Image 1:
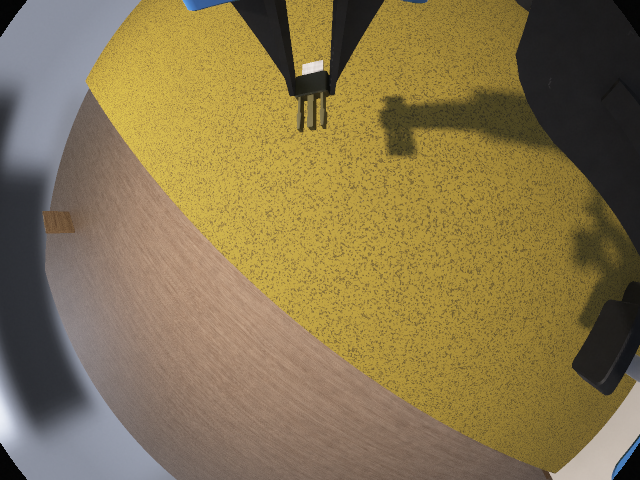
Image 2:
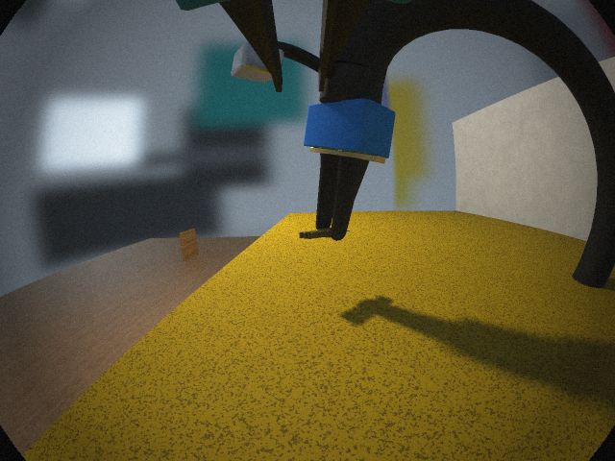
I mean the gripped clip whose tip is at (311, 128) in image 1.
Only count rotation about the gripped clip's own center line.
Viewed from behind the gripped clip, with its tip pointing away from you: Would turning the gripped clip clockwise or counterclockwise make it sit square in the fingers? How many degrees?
counterclockwise, 19°

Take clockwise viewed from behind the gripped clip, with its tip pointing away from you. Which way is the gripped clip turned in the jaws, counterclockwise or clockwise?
clockwise

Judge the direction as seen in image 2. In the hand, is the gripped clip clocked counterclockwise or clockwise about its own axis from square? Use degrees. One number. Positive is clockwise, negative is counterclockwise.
-19
